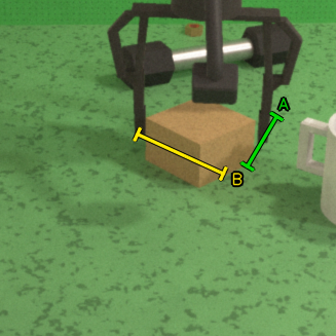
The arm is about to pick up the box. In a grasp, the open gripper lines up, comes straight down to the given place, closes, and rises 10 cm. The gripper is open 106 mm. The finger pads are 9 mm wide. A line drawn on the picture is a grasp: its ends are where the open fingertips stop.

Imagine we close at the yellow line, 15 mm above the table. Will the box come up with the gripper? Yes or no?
Yes
